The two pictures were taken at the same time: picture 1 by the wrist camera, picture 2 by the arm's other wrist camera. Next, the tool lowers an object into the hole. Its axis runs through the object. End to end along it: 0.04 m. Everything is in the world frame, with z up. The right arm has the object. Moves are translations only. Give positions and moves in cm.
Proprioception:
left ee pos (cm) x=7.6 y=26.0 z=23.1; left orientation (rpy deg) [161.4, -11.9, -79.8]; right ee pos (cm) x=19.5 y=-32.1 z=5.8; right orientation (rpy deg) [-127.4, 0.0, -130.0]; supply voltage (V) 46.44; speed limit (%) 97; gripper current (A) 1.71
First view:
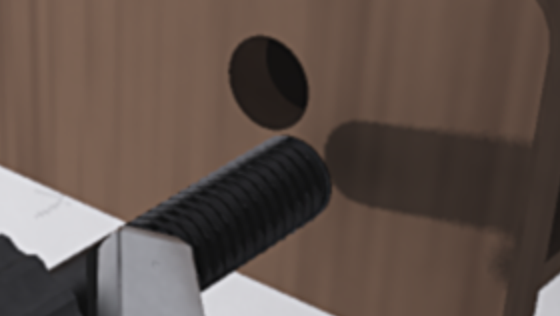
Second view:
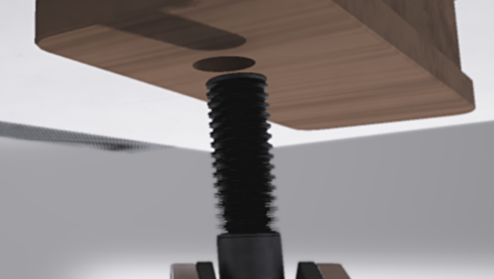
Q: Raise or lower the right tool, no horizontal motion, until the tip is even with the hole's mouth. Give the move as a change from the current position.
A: x=0.0 y=0.0 z=-0.4
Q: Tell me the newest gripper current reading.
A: 1.71 A
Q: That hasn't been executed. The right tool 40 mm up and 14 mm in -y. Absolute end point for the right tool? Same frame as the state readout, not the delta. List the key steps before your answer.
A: Now at x=19.5 y=-32.1 z=5.8
Move by x=0.0 y=-1.4 z=4.0
x: 19.5 + 0.0 = 19.5
y: -32.1 - 1.4 = -33.5
z: 5.8 + 4.0 = 9.8
Final answer: x=19.5 y=-33.5 z=9.8
